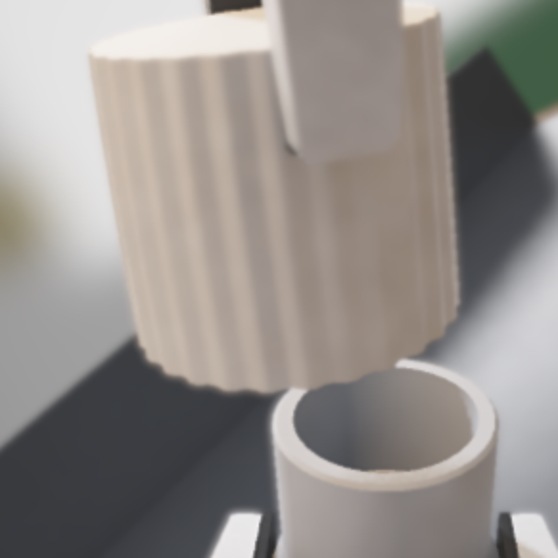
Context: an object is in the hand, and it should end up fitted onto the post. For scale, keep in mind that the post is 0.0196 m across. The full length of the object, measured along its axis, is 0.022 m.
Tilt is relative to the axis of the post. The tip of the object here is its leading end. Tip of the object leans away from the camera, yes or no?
No

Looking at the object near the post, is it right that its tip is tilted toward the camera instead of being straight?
Yes

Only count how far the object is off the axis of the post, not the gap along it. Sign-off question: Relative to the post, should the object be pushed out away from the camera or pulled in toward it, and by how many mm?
Out away from the camera, 1.7 mm

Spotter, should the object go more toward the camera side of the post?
No

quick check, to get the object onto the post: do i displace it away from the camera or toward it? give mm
away from the camera, 1.7 mm

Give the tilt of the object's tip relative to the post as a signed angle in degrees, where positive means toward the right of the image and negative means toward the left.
+4°

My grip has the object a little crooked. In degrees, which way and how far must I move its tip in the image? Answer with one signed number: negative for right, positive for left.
4°

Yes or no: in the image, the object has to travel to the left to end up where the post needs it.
No

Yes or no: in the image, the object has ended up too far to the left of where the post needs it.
Yes
